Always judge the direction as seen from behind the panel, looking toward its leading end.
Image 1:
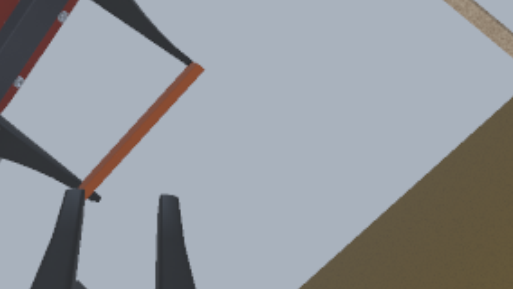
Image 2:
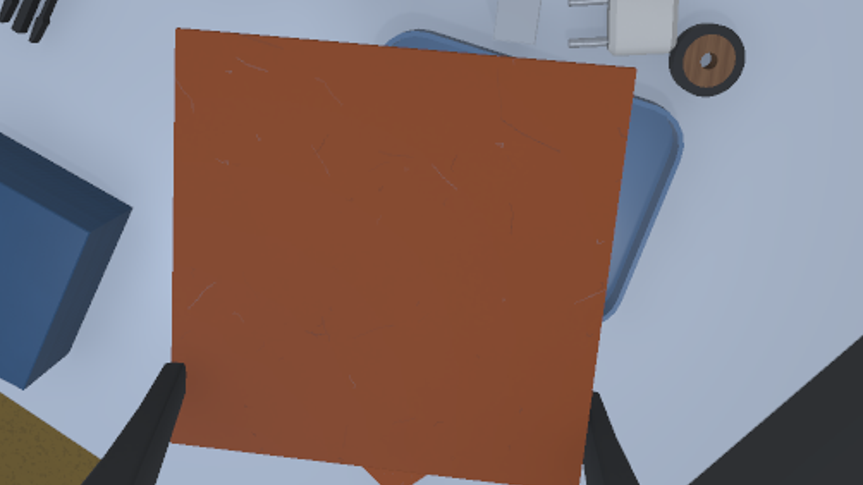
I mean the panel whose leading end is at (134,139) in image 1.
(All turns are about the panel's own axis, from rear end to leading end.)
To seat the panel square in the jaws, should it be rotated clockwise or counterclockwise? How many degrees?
8 degrees clockwise

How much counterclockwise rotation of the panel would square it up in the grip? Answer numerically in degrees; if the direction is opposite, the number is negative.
-8
